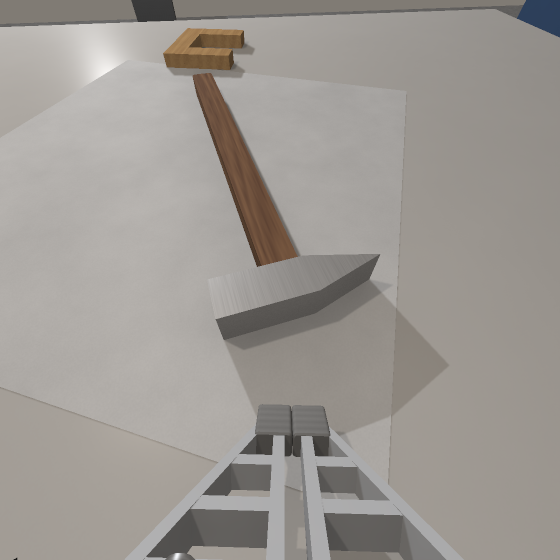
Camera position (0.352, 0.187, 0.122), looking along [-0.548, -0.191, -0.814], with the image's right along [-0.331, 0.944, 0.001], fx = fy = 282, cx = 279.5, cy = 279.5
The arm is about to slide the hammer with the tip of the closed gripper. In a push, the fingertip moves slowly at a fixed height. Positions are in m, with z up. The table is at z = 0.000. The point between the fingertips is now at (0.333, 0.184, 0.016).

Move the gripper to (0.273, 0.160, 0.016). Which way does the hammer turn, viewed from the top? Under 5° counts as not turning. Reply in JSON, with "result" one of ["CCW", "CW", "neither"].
{"result": "neither"}
